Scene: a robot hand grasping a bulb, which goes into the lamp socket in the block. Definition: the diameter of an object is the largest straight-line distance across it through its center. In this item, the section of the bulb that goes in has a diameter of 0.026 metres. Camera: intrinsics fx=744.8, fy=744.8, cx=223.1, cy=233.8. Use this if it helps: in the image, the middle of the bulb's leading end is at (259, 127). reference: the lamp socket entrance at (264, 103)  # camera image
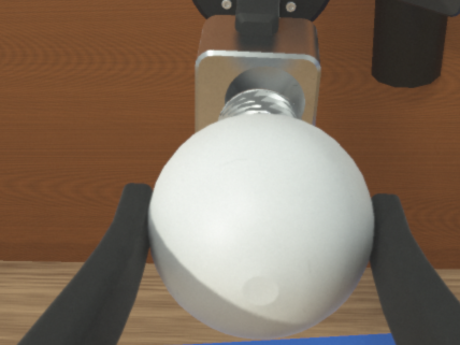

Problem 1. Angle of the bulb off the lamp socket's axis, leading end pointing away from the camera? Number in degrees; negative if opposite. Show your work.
If it were straight, the bulb would be seen about 30° from end-on
It's seen about 23° from end-on
Its rear end leans 30 - 23 = 7° nearer to the camera, so its leading end points further from the camera
Answer: 7
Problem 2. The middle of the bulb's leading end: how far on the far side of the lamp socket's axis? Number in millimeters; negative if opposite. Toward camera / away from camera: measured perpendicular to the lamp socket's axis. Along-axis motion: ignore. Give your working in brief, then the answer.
Leading end at (259, 127), lamp socket at (264, 103)
Gap along the axis ≈ 28.9 mm
Pushed straight in, it lands at (261, 83)
Its miss has a component of 20.2 px nearer to the camera
Scale that way ≈ 2.75 px/mm
Offset = 20.2 / 2.75 = 7.3 mm
Answer: -7.3
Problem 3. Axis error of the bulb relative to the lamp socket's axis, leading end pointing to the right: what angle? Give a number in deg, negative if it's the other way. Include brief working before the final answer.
Leading end at (259, 127)
50 mm back along its center line: (260, 211)
If it were straight, that would be at (255, 231)
The difference has a component of 4.0 px to the right
At about 4.17 px/mm, that's 4.0 / 4.17 = 1.0 mm
Its rear end leans asin(1.0 / 50) = 1° that way, so its leading end points to the left
Answer: -1
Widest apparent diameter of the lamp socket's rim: 80 px
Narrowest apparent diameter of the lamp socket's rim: 72 px
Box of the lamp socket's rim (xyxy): [224, 66, 304, 138]
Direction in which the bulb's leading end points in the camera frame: [0.04, -0.52, 0.85]
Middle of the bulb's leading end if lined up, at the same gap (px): (263, 149)
